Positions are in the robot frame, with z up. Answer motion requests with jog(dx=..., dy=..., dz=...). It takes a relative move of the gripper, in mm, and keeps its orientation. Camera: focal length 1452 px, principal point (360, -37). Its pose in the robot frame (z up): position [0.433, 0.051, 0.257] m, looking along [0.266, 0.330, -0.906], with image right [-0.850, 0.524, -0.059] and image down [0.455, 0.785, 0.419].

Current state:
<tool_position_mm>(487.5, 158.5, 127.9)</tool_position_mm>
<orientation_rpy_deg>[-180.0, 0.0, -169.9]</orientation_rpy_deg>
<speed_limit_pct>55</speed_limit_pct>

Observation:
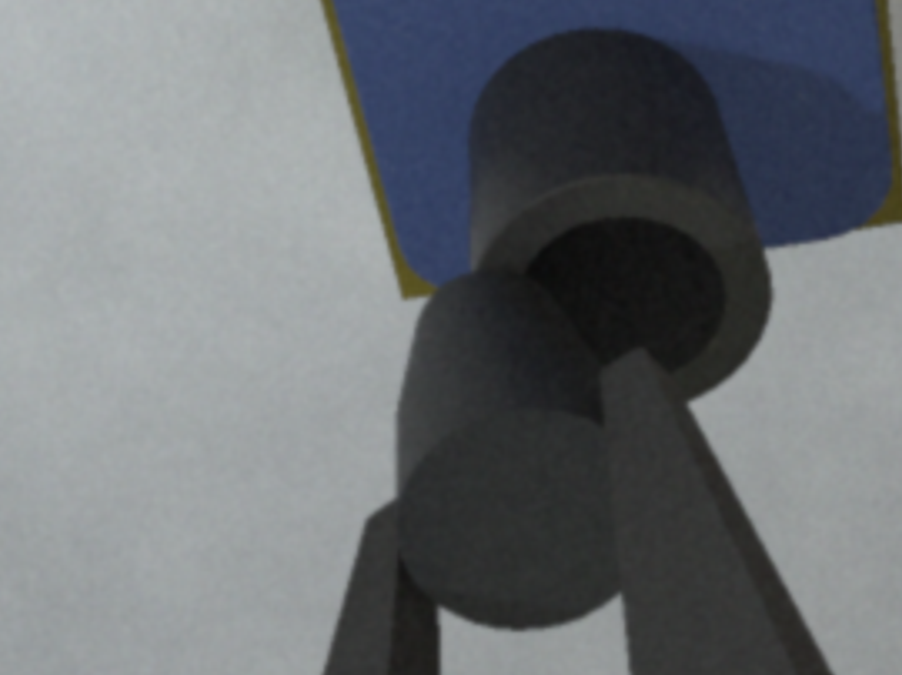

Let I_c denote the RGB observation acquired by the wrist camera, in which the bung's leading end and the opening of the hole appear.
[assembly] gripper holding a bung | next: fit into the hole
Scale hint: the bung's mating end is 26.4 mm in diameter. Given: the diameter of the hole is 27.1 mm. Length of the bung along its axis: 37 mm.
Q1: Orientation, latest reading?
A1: [-180.0, 0.0, -169.9]
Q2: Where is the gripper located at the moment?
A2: (487.5, 158.5, 127.9)
